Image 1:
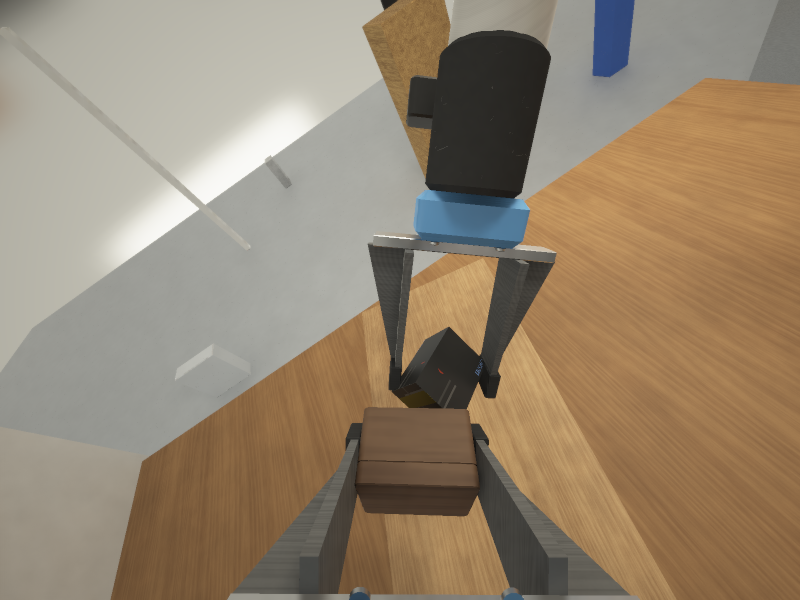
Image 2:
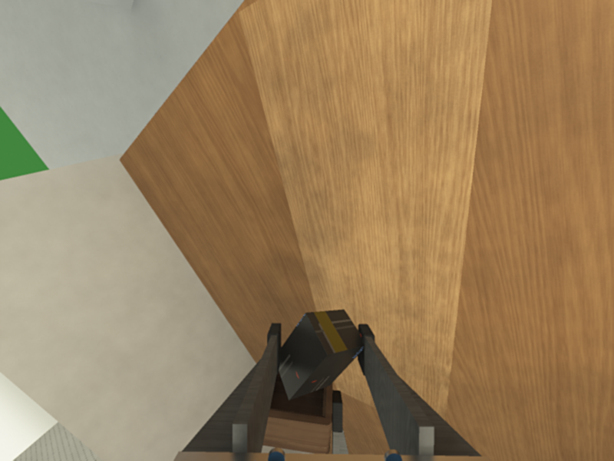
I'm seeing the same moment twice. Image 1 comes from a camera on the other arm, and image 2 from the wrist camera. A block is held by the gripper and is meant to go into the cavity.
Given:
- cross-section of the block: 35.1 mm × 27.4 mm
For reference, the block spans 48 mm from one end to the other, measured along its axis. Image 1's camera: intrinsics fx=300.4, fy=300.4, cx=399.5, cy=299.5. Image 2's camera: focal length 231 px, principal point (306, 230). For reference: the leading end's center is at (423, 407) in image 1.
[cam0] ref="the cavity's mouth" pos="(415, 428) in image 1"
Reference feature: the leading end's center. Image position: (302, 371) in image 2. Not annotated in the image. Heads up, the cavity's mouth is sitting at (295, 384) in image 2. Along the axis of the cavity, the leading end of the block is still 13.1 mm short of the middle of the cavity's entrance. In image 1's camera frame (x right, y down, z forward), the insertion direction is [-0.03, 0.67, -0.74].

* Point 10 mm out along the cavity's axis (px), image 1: (415, 411)
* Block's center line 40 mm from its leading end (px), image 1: (450, 358)
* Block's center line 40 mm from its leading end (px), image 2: (330, 336)
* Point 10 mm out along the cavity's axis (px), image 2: (295, 374)
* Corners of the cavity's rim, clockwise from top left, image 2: (273, 360), (325, 366), (322, 413), (261, 405)
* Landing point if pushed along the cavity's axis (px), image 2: (302, 384)
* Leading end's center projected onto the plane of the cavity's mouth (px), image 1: (424, 429)
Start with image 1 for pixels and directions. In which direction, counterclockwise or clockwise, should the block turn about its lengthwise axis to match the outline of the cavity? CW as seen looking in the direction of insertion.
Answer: Clockwise
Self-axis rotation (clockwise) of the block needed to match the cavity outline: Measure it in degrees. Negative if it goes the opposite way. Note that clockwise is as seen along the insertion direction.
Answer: 37
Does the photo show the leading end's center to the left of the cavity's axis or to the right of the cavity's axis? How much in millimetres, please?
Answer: Right, 5 mm
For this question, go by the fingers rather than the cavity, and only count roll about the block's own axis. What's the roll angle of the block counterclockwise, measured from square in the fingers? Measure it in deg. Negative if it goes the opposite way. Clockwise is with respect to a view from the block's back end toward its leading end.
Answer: 30
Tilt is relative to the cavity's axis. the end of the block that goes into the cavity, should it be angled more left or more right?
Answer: right
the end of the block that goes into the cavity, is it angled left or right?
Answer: left
